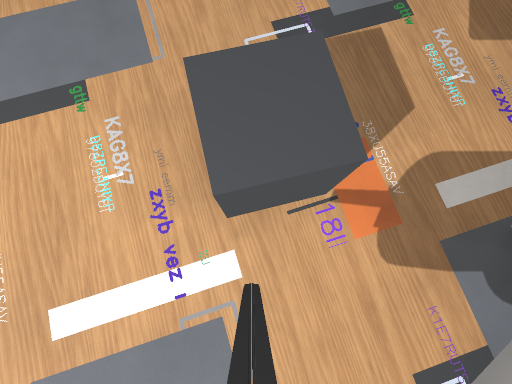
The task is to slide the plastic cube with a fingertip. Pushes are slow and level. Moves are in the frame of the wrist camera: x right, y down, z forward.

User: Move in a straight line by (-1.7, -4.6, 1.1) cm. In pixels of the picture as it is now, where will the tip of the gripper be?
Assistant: (210, 169)

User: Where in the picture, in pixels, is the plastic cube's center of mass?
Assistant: (267, 138)

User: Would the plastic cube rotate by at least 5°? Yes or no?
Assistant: Yes

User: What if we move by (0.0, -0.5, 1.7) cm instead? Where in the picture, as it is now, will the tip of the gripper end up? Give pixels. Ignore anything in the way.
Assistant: (252, 261)

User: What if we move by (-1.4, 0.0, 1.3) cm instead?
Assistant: (218, 277)

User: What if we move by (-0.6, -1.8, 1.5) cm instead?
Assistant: (238, 233)

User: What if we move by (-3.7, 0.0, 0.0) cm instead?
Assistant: (153, 288)
